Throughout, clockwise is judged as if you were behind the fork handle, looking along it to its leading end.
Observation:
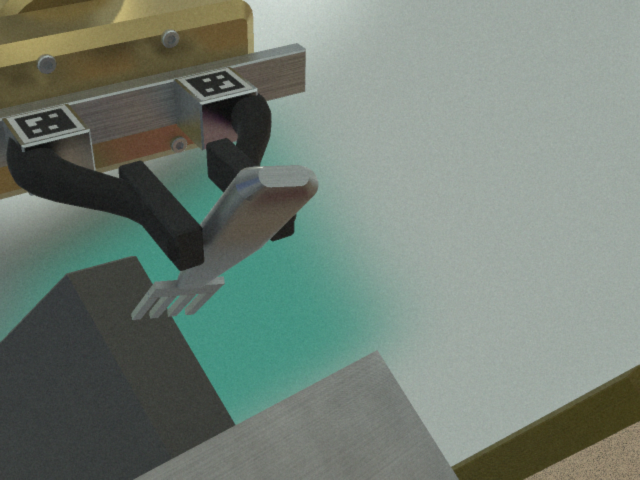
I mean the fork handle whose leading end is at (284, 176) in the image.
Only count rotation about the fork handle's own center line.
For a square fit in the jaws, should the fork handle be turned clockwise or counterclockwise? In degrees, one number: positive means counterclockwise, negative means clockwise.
-14
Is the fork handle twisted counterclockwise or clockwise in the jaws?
counterclockwise
